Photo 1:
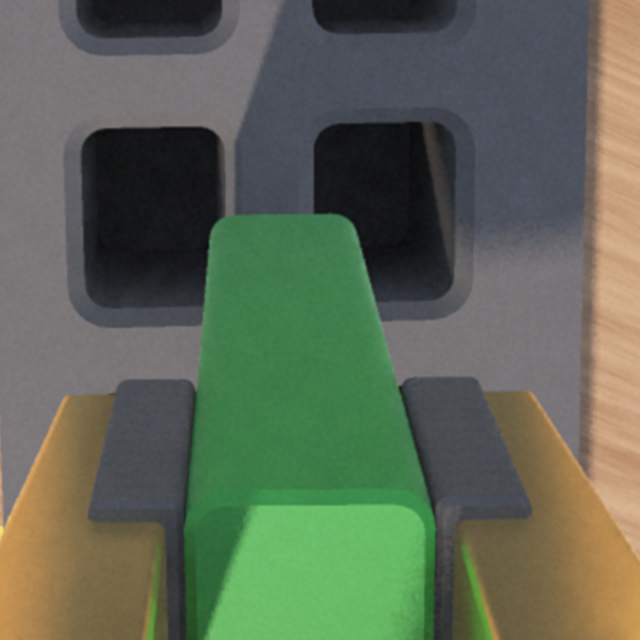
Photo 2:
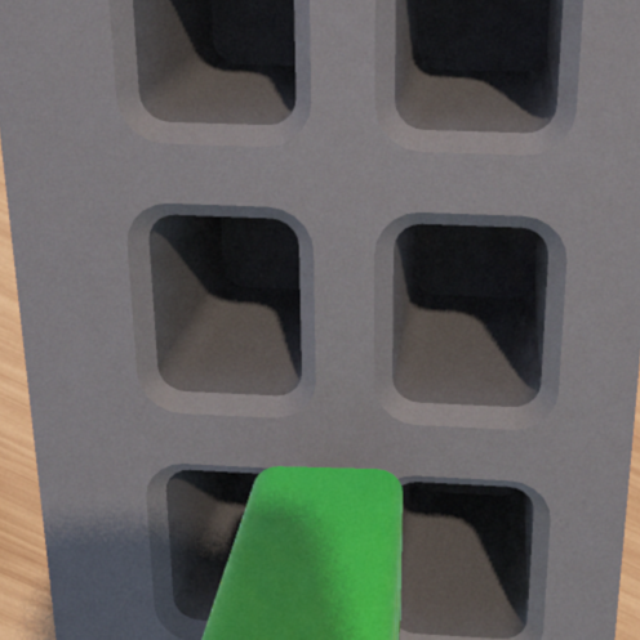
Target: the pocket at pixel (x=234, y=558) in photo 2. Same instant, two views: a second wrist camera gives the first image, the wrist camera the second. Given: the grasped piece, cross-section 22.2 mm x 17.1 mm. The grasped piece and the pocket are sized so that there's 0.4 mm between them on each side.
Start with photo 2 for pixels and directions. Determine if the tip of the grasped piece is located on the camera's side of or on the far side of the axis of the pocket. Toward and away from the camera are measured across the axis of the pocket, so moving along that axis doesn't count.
Camera's side
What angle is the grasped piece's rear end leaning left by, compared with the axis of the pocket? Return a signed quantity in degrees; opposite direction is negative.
-2
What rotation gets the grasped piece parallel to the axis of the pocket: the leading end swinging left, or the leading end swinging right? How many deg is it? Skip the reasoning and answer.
Right, 2°
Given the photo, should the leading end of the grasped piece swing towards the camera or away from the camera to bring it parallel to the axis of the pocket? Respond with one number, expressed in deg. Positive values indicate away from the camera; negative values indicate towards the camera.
-5
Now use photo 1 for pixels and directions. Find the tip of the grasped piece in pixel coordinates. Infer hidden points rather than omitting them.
[283, 303]
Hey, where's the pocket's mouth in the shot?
[386, 215]
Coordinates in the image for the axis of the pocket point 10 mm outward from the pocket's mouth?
[399, 231]
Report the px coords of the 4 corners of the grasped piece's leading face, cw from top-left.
[216, 219], [349, 218], [348, 384], [219, 385]
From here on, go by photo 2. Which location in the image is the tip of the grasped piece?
[328, 551]
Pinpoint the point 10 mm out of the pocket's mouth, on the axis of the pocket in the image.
[216, 606]
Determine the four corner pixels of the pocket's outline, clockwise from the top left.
[160, 476], [301, 483], [304, 636], [170, 628]
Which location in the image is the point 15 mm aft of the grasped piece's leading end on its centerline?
[315, 623]
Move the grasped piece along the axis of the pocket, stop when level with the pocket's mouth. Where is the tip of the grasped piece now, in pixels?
[339, 507]
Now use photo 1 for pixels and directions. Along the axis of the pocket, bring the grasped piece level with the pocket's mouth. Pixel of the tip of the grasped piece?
[277, 284]
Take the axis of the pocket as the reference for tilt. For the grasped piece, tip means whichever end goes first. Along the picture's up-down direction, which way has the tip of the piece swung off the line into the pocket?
Upward
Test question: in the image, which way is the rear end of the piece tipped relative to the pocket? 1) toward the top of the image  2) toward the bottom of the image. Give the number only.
2
